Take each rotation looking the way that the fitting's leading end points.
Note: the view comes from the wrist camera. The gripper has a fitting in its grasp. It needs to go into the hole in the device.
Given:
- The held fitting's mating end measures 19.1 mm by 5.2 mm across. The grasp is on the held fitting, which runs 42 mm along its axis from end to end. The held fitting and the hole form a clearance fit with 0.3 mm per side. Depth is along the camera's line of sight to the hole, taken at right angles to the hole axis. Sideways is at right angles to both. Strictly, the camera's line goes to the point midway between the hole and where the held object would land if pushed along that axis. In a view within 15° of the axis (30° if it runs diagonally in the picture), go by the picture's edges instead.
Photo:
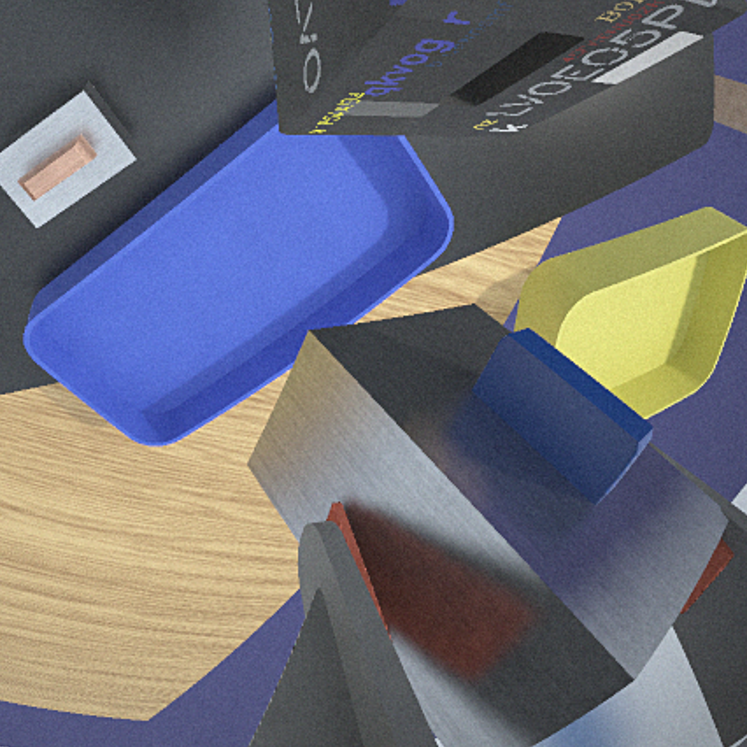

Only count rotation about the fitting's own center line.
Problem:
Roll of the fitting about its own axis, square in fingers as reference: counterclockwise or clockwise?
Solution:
clockwise

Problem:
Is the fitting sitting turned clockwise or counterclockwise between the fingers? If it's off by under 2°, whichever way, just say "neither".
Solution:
clockwise
